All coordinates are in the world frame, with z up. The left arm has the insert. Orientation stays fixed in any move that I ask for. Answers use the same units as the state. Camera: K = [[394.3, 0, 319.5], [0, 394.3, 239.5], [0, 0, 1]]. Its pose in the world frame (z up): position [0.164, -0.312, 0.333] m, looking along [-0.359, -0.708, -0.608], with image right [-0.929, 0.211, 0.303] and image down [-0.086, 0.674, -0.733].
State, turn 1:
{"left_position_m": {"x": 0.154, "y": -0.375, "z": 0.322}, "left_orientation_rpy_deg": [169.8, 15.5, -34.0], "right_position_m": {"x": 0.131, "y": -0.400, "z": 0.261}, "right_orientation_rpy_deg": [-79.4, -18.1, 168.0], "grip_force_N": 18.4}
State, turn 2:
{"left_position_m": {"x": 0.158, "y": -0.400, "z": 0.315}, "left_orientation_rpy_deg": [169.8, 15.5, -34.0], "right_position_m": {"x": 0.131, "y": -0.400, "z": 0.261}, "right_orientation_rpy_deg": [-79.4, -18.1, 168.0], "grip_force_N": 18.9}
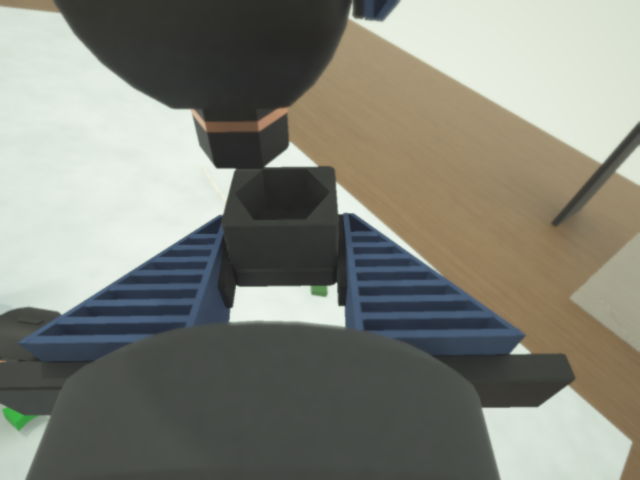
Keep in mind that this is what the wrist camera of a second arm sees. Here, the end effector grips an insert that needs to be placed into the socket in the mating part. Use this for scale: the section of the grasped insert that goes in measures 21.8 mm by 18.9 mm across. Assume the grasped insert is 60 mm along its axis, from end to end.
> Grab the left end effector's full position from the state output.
{"x": 0.158, "y": -0.400, "z": 0.315}

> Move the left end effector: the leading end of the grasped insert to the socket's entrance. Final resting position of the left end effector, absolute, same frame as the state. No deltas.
{"x": 0.147, "y": -0.396, "z": 0.307}

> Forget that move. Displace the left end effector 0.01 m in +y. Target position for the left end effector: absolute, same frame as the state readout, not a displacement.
{"x": 0.158, "y": -0.390, "z": 0.315}

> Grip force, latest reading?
18.9 N
